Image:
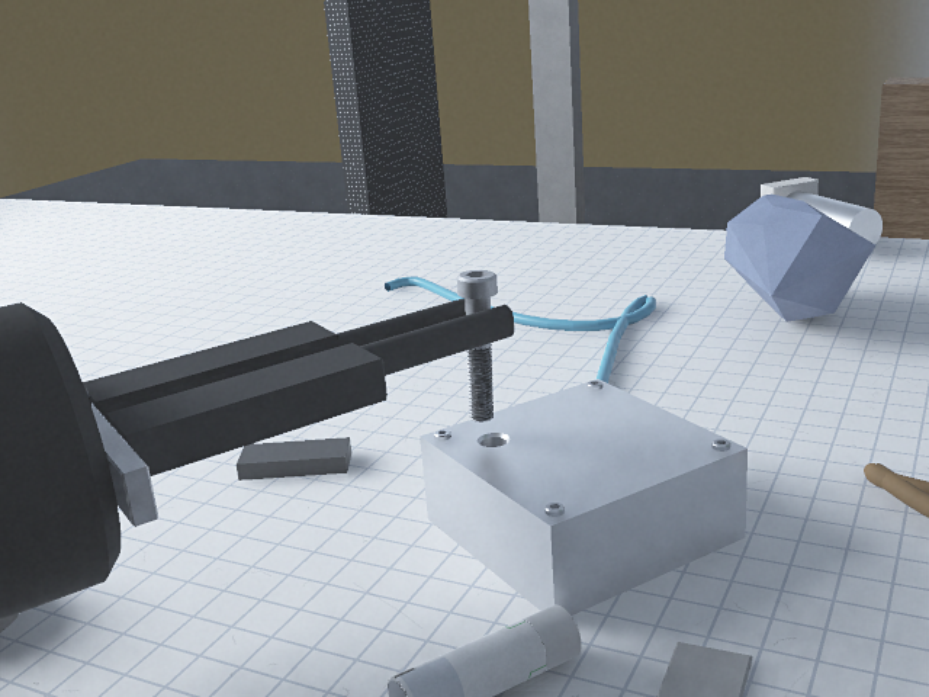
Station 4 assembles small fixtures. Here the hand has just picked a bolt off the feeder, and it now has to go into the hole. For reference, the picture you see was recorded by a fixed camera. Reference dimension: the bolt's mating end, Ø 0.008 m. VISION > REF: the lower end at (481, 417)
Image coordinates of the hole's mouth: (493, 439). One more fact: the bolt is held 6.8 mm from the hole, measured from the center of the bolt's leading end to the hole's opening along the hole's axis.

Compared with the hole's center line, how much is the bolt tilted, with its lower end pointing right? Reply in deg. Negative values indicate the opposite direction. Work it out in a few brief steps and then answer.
Lower end at (481, 417)
30 mm back along its center line: (478, 329)
If it were straight, that would be at (475, 329)
The difference has a component of 3.6 px right
At about 3.22 px/mm, that's 3.6 / 3.22 = 1.1 mm
Its rear end leans asin(1.1 / 30) = 2° that way, so its lower end points left
So: -2

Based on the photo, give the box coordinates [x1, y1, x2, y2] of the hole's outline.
[480, 434, 506, 445]

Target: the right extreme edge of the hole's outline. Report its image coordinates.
(506, 438)

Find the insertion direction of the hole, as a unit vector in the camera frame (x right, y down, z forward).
[0.07, 0.93, 0.35]

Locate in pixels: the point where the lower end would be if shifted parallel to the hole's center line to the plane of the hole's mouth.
(483, 436)

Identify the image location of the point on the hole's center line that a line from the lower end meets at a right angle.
(492, 420)
